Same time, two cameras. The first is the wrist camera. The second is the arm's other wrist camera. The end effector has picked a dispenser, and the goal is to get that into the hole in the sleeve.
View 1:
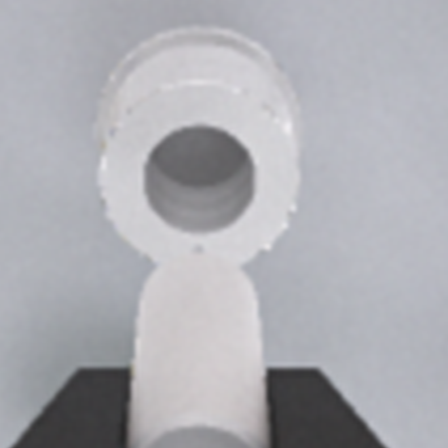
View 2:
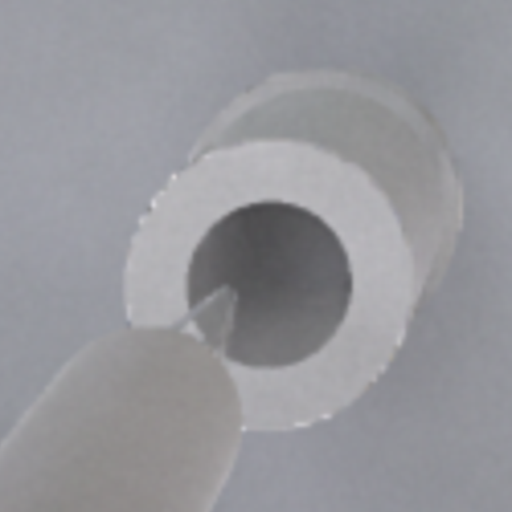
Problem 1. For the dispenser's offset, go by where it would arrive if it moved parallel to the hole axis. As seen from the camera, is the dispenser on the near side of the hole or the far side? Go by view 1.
far
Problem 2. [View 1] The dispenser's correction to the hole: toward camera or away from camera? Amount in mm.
Toward camera, 5.2 mm.
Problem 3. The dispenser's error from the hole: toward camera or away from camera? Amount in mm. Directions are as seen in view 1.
Away from camera, 5.2 mm.
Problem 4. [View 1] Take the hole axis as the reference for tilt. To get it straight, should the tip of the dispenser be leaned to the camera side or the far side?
Lean it 3° to the camera side.
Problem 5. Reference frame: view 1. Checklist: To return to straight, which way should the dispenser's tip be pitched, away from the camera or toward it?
The tip should be pitched 3° toward the camera.
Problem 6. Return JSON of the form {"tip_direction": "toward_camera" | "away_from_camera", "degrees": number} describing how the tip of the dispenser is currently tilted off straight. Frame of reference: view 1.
{"tip_direction": "away_from_camera", "degrees": 3}
